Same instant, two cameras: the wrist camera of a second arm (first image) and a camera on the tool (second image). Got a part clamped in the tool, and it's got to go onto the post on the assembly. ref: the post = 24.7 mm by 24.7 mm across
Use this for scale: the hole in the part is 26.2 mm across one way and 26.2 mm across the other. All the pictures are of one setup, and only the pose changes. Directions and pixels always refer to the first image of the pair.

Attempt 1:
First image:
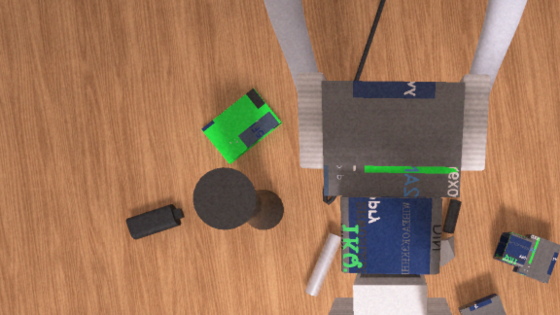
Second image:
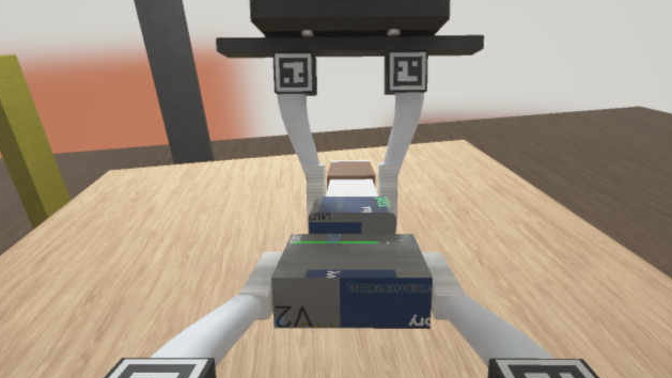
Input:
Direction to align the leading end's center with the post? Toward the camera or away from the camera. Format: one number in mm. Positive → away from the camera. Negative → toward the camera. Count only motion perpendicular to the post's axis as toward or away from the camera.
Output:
2.0

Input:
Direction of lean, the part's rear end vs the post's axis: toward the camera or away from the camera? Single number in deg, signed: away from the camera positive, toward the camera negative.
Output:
1.0

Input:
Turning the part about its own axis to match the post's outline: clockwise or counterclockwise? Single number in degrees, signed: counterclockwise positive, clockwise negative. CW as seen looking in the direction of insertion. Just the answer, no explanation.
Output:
0.6

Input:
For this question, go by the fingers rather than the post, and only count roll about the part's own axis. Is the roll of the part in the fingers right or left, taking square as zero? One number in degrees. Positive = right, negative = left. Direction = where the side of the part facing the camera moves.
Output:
0.0
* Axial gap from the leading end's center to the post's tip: 3.1 mm

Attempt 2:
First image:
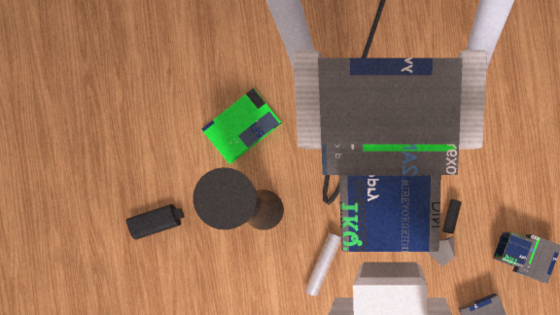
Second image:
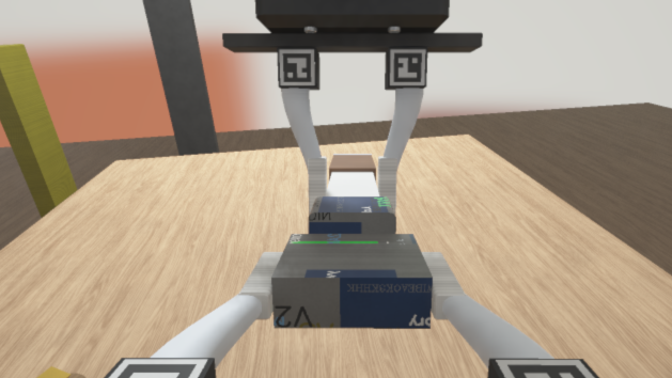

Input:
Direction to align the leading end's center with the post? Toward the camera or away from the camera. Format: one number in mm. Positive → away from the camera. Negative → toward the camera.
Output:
0.0

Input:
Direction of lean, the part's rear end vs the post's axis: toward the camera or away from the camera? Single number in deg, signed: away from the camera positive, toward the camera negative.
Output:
0.0

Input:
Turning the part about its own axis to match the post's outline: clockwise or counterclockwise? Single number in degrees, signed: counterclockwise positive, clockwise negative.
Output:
0.0

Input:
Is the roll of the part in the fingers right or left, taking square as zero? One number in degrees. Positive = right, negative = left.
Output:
0.0
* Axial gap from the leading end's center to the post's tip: 10.1 mm

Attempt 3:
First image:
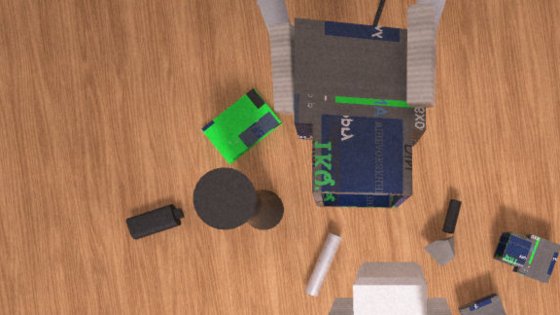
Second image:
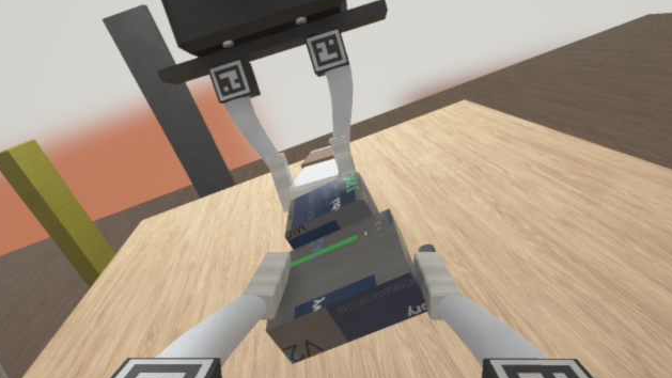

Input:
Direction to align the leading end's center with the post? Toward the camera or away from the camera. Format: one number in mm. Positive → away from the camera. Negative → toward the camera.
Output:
-0.7

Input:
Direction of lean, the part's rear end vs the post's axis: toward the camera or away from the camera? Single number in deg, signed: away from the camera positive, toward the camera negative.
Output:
14.1

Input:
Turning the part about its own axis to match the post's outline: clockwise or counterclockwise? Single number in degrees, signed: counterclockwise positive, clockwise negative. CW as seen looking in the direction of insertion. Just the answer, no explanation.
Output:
-9.0

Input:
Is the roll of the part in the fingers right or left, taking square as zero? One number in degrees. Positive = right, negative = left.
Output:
24.9
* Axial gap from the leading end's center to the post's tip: 24.7 mm
